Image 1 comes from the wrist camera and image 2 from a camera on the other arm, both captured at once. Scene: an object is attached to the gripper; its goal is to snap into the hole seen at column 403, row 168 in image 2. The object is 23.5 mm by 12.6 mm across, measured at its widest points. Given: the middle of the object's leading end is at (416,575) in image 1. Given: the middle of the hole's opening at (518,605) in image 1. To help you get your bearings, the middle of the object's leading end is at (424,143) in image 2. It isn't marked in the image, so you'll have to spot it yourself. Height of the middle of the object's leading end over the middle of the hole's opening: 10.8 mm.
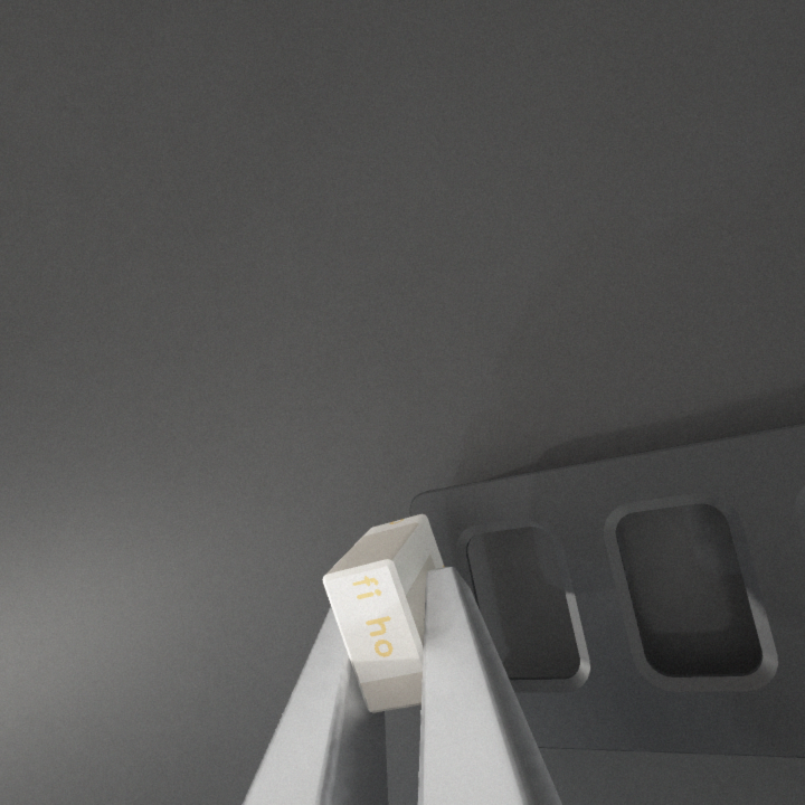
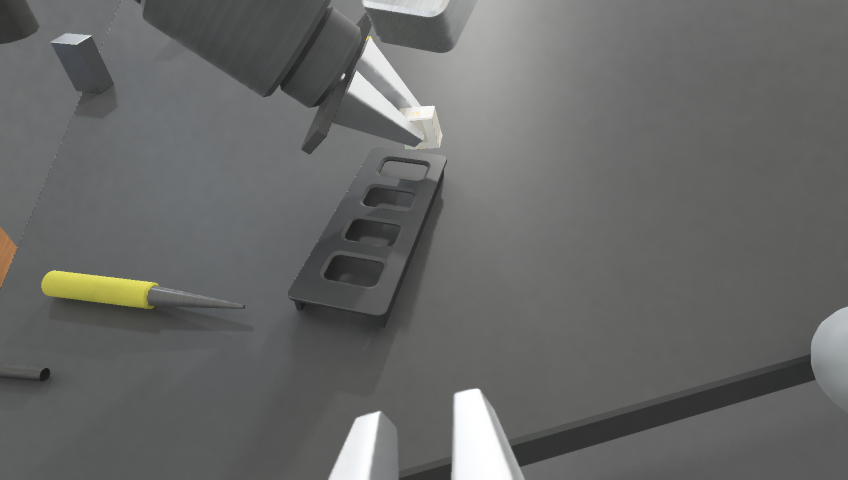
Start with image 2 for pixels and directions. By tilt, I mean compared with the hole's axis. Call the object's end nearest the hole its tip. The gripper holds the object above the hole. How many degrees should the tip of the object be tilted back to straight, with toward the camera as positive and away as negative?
+7°

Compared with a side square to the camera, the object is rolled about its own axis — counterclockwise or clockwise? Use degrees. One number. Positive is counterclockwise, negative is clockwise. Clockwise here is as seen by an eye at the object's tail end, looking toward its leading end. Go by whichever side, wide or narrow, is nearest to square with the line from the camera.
-21

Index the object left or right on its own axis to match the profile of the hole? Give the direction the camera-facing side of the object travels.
Left

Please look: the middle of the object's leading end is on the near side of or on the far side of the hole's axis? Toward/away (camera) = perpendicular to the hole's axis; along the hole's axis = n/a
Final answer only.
Far side

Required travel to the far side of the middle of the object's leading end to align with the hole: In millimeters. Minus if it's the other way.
-12.0

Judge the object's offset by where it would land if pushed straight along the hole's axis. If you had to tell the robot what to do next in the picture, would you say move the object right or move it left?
I'd say move it left.

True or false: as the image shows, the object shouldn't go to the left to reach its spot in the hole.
False

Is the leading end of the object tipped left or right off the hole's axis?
Right

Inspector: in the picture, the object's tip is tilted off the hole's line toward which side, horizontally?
Right
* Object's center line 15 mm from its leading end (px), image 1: (396,610)
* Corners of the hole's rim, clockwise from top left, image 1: (460,537), (548,524), (583,681), (490,682)
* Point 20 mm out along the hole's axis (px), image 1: (486,641)
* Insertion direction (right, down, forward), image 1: [0.45, 0.01, 0.89]
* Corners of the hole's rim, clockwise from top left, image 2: (386,157), (428,163), (421,180), (377,173)
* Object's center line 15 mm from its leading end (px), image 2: (418,125)
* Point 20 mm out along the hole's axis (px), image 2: (401,142)
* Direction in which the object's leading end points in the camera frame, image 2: [0.23, 0.61, 0.76]
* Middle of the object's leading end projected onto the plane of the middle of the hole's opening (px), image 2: (424,156)
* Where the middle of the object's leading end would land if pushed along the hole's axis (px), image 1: (438,562)

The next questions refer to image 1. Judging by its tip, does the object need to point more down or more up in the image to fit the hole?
down

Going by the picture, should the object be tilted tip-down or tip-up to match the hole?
tip-down
